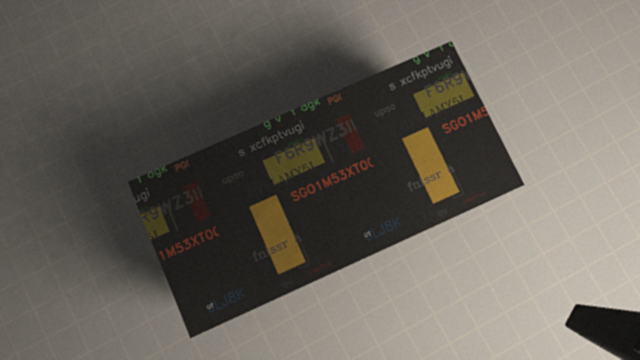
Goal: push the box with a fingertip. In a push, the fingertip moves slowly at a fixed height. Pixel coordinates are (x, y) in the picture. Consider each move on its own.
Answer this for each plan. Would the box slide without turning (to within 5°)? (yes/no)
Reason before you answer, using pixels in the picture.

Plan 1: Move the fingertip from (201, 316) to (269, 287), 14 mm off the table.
Center of mass: (325, 190)
Looking along the push, its line passes 48 mm right of the center of mass.
Pushing on the right turns it counterclockwise.
Answer: no

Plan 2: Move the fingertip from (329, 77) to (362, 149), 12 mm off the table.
Center of mass: (325, 190)
Looking along the push, its line passes 42 mm left of the center of mass.
Pushing on the left turns it clockwise.
Answer: no

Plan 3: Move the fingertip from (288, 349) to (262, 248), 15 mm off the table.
Center of mass: (325, 190)
Looking along the push, its line passes 56 mm left of the center of mass.
Pushing on the left turns it clockwise.
Answer: no
